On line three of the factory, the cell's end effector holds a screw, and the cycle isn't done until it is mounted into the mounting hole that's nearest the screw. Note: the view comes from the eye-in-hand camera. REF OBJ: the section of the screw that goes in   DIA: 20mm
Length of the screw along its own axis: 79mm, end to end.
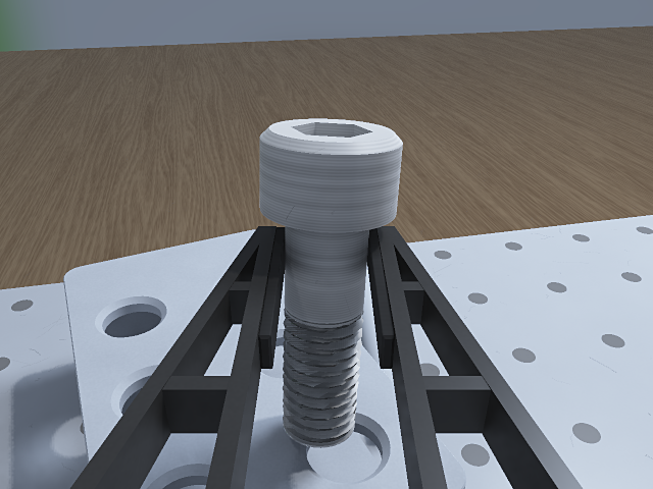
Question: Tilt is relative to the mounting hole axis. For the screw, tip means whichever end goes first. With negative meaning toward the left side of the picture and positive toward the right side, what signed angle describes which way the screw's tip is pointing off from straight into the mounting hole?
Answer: -2°
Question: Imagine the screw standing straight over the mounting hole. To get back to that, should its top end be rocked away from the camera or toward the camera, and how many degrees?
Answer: Toward the camera, 7 degrees.
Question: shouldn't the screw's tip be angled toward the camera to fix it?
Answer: no
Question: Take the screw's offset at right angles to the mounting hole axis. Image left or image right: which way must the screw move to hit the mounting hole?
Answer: Image right
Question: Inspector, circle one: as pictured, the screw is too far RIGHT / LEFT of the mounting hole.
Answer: Left
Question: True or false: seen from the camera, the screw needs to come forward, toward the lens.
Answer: True
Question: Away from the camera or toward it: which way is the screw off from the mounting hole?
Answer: away
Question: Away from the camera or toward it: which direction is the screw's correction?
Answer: Toward the camera.
